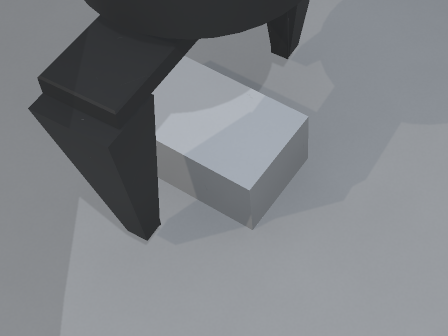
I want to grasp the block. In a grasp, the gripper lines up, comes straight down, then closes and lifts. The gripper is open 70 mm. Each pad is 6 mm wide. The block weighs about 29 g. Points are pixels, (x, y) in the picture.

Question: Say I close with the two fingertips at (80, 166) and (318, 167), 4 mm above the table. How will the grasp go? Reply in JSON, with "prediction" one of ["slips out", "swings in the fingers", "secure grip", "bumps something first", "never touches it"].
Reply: {"prediction": "slips out"}
